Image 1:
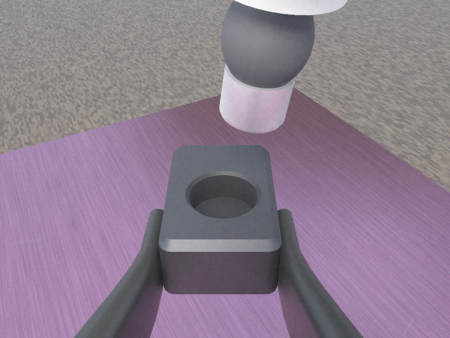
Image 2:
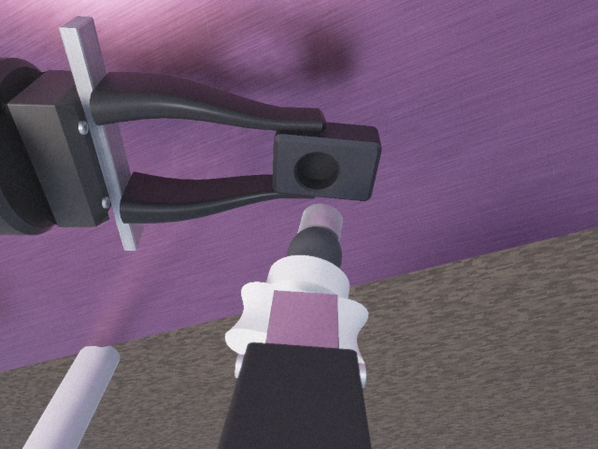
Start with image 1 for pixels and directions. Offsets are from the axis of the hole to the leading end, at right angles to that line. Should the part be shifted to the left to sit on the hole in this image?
Yes
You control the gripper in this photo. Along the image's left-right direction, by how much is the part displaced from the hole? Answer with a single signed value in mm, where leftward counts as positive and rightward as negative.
-7 mm
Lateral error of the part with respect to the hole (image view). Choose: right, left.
Right
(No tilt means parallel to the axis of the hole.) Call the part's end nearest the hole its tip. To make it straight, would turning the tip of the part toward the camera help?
Yes
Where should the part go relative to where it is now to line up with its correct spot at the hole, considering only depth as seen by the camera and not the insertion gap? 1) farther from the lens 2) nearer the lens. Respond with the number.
2
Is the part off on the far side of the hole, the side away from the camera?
Yes
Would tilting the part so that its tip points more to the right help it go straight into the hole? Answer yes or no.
yes
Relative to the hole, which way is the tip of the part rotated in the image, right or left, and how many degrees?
Left, 7.3 degrees
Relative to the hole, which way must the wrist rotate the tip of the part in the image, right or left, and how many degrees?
Right, 7.3 degrees
